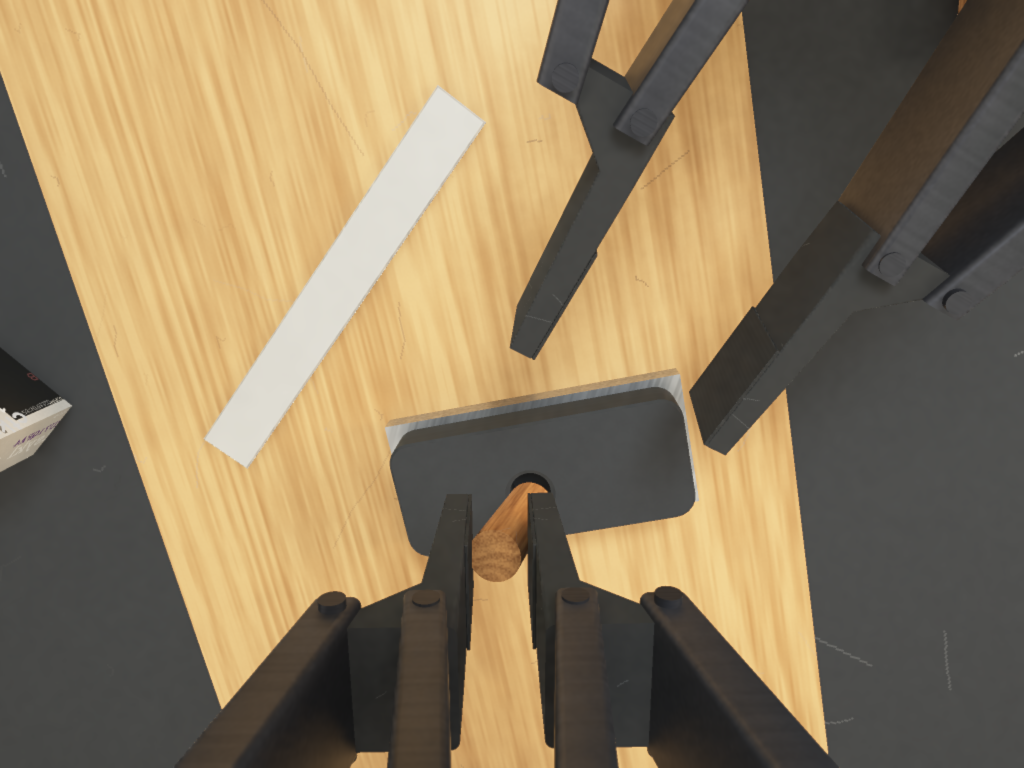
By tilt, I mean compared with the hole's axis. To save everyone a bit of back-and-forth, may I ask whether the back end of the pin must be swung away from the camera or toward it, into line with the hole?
Away

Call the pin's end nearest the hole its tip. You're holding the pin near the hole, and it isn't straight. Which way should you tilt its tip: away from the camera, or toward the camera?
toward

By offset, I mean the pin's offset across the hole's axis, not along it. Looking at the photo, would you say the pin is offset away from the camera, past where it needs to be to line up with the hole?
No

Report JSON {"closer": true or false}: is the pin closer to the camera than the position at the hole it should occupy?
{"closer": true}

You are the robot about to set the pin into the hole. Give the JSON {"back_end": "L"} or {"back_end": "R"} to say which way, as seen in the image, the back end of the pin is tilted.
{"back_end": "L"}
